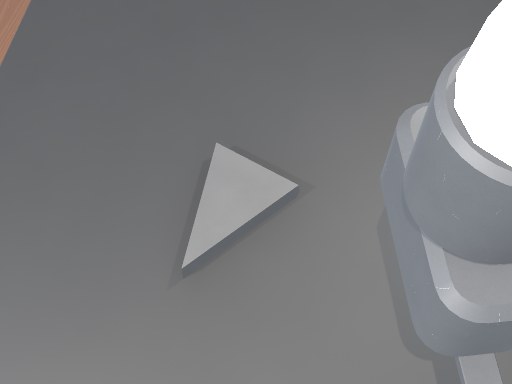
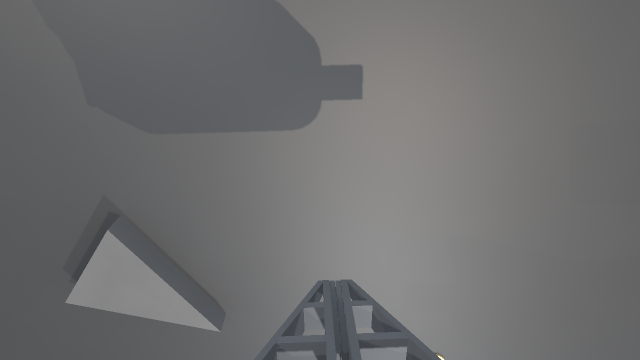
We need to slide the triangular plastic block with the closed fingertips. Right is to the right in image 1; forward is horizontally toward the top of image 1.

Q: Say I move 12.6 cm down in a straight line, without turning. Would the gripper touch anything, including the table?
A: Yes
